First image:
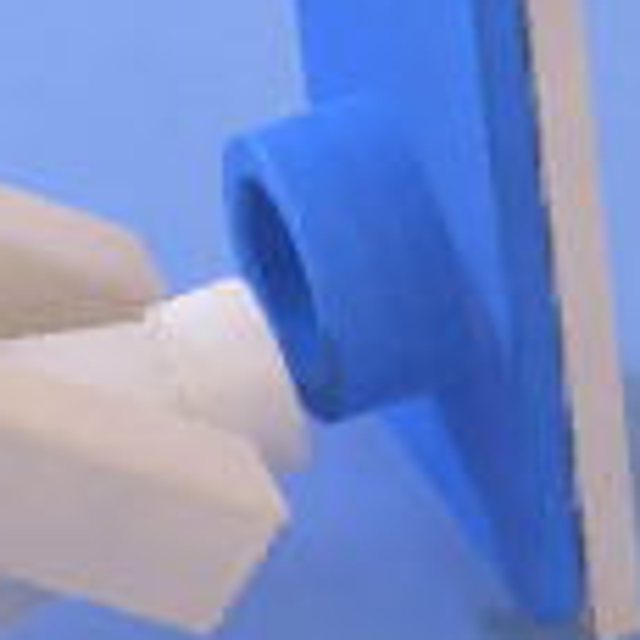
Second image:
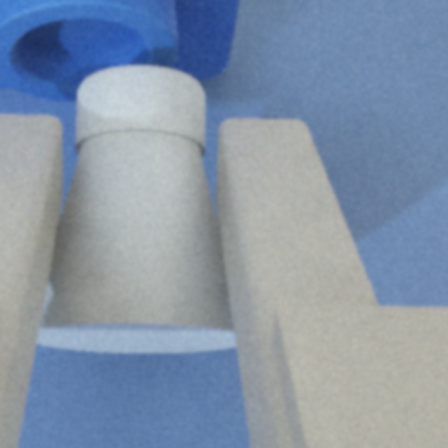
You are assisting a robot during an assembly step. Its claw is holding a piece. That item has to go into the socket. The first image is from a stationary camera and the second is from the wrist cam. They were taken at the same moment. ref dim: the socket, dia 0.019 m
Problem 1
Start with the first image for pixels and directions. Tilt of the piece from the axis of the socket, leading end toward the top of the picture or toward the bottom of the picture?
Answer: Up
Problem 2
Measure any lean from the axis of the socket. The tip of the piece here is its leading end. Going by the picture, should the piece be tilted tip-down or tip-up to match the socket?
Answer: tip-down
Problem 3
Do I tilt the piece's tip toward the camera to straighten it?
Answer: No.
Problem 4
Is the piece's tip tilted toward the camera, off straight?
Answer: Yes.
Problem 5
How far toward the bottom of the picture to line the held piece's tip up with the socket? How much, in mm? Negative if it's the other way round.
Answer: -7.5
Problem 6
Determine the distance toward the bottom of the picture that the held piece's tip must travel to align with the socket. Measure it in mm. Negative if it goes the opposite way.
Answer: -7.5
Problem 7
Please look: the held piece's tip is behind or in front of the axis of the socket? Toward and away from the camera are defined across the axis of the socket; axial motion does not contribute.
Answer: In front
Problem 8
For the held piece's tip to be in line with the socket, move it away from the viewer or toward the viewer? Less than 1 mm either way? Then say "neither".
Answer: Away
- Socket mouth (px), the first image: (279, 280)
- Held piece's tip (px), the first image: (275, 369)
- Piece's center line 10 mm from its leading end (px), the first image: (168, 411)
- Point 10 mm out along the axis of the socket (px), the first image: (174, 315)
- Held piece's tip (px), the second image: (141, 90)
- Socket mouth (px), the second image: (81, 57)
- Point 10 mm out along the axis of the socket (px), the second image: (82, 120)
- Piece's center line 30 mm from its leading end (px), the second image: (137, 302)
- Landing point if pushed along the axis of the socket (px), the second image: (139, 66)
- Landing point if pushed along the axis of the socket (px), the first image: (317, 355)
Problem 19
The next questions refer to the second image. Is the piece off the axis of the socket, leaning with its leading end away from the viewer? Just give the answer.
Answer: No
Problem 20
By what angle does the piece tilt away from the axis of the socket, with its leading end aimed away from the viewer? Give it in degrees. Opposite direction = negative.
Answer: -6
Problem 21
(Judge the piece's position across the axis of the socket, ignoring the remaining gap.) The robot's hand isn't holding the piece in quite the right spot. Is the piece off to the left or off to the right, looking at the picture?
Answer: It's off to the right.
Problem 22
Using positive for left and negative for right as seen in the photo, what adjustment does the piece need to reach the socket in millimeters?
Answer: +8.4 mm
